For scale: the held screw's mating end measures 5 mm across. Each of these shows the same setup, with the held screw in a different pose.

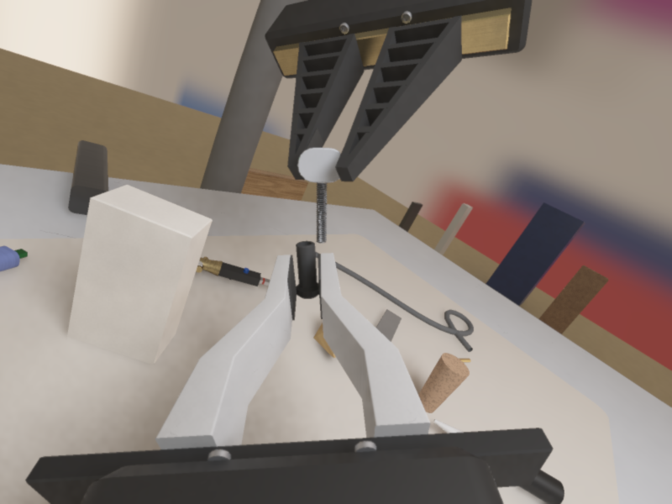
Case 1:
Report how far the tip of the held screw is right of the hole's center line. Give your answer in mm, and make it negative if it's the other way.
7.5
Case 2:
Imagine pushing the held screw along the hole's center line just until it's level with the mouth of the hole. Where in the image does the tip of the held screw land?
(321, 242)
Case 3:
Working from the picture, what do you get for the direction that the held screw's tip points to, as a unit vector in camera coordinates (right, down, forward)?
[-0.02, 0.93, 0.37]

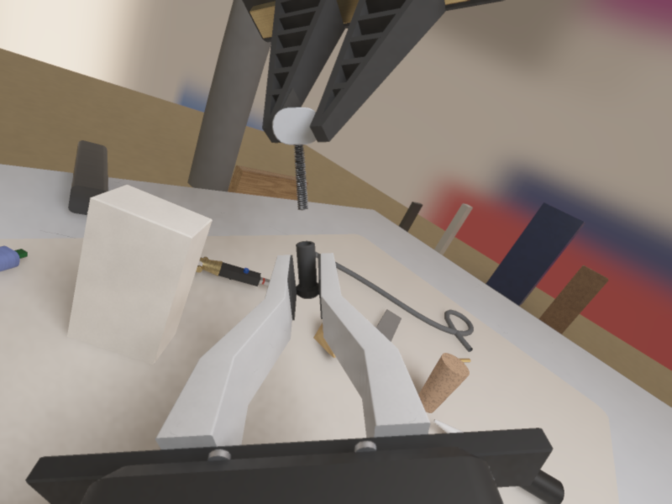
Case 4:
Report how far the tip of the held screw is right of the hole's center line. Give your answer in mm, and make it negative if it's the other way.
0.0
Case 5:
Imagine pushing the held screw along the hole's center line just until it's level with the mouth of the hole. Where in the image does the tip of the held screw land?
(305, 243)
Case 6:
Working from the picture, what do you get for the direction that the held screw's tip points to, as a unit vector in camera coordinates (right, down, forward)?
[0.03, 0.94, 0.34]

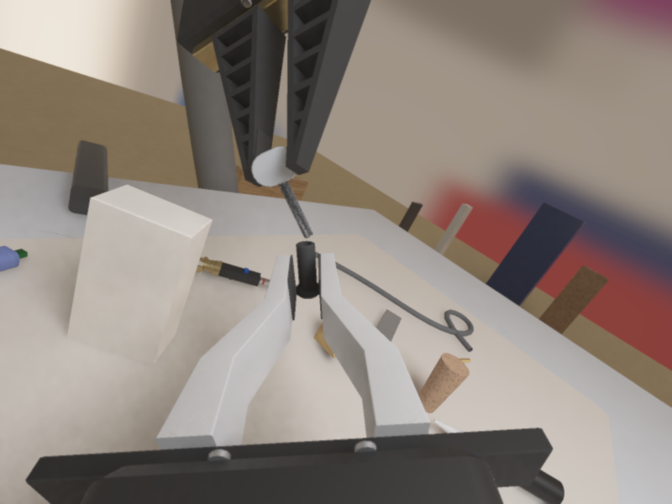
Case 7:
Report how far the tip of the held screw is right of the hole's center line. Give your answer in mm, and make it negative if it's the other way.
1.8
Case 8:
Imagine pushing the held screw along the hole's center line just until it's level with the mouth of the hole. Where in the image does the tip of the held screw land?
(309, 241)
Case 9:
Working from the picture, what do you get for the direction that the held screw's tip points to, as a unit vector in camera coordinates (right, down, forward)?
[0.37, 0.82, 0.43]

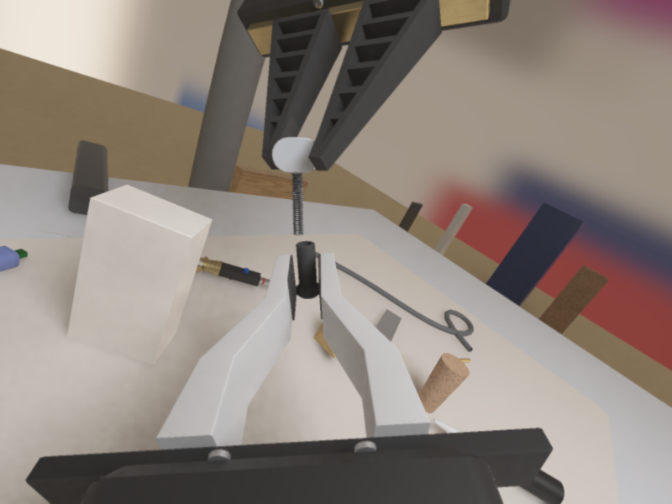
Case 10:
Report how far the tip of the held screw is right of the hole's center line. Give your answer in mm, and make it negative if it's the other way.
-2.8
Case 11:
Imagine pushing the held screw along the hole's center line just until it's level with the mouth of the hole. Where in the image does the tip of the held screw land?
(299, 244)
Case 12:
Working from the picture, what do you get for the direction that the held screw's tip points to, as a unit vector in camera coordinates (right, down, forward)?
[-0.02, 0.93, 0.35]

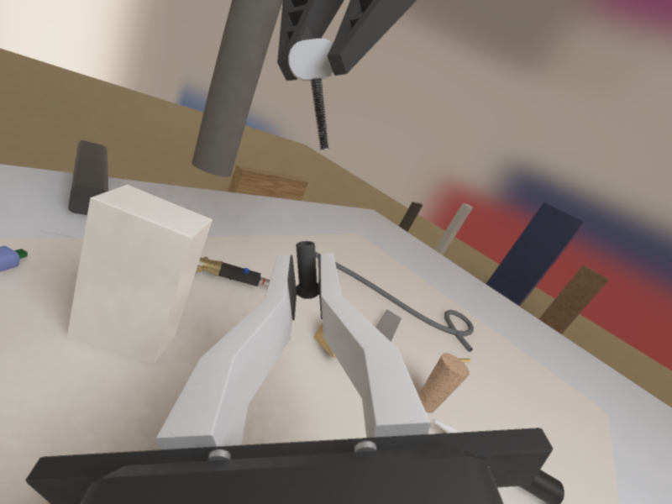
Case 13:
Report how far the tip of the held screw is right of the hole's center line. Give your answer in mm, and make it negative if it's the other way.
11.0
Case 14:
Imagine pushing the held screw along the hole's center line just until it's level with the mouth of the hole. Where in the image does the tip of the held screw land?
(328, 239)
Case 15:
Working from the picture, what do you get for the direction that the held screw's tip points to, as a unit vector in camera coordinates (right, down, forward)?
[0.12, 0.95, 0.30]

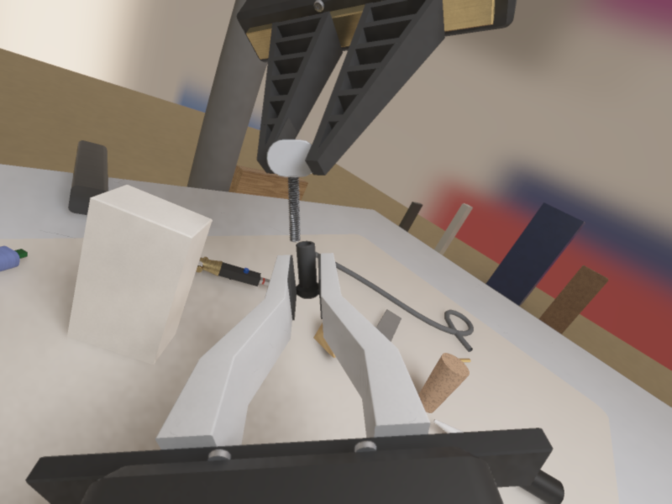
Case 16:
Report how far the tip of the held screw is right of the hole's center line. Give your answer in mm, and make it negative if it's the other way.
-4.5
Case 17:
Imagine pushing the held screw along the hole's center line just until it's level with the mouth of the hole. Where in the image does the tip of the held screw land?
(295, 249)
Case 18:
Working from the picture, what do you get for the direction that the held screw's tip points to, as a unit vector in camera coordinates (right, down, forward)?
[-0.02, 0.93, 0.36]

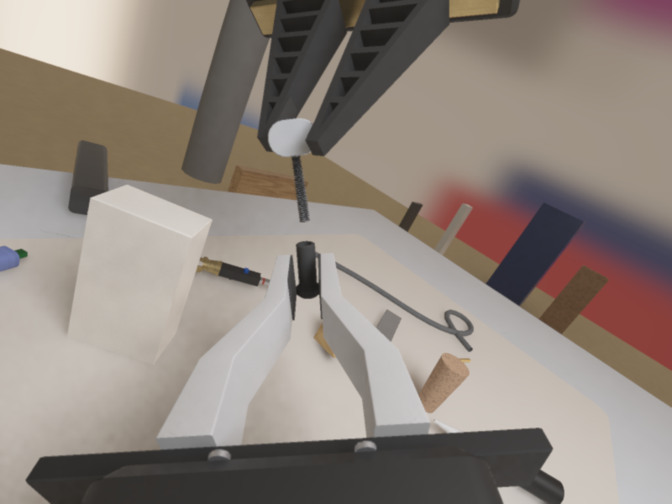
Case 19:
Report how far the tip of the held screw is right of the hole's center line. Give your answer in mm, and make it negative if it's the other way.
0.5
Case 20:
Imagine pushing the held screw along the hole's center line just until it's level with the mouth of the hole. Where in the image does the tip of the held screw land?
(306, 247)
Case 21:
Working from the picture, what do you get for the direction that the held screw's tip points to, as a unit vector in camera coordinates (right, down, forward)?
[0.11, 0.95, 0.29]

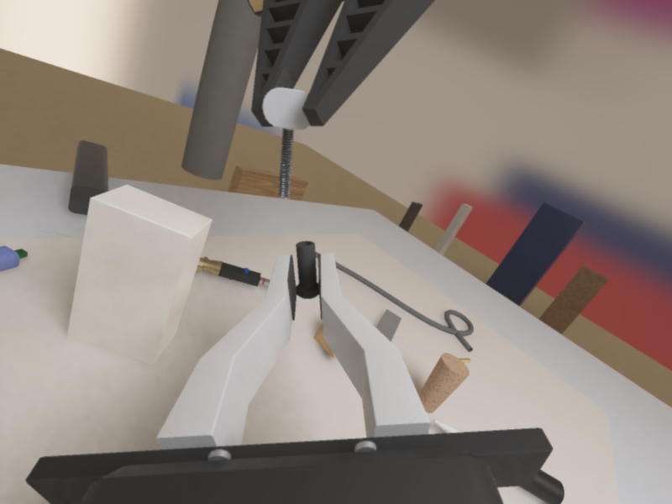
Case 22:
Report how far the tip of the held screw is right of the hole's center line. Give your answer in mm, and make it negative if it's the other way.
-8.0
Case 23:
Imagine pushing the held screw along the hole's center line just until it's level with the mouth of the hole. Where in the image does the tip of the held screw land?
(288, 247)
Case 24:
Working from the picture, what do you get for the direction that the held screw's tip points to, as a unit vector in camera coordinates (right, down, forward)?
[-0.13, 0.90, 0.42]
